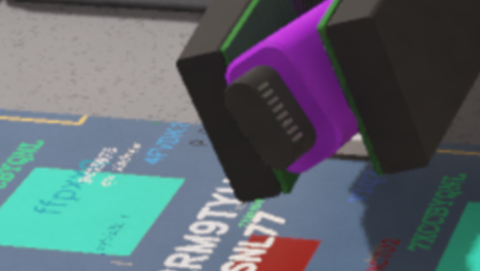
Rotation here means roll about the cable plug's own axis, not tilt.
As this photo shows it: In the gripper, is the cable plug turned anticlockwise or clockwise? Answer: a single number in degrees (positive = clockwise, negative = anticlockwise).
-19
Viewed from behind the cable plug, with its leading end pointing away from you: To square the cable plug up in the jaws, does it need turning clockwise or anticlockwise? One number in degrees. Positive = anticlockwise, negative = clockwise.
19
